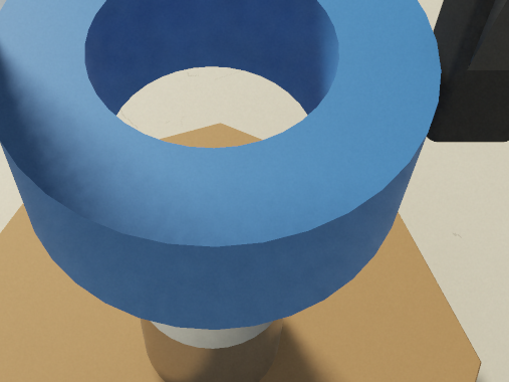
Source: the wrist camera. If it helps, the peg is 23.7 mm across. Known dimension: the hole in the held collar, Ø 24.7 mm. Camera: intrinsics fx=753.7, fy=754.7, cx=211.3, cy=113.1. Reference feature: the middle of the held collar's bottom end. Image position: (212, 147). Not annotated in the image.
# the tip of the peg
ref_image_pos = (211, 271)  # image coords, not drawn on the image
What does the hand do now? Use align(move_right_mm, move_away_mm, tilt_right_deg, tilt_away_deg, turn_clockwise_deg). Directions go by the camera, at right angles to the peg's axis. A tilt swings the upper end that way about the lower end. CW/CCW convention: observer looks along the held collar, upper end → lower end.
align(0.0, 0.4, 0, 0, 0)
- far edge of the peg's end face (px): (211, 203)
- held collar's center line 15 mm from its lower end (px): (211, 60)
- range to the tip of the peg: 11.5 cm
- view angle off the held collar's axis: 35.1°
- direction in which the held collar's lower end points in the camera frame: [0.00, 0.61, 0.79]
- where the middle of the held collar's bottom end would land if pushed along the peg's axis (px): (211, 273)
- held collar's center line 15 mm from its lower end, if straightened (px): (212, 60)
